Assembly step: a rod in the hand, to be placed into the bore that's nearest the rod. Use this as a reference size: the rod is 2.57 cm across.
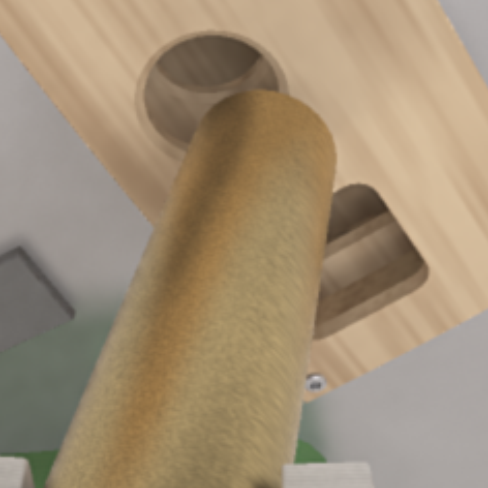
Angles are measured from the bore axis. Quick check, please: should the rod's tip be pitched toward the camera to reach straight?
Yes
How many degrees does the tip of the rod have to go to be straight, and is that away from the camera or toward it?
4°, toward the camera
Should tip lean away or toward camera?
toward
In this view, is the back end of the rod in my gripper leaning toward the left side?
Yes
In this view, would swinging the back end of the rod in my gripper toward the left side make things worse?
Yes
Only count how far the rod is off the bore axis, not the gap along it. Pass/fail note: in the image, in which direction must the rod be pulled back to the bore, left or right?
Left
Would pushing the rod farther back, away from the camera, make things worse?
Yes
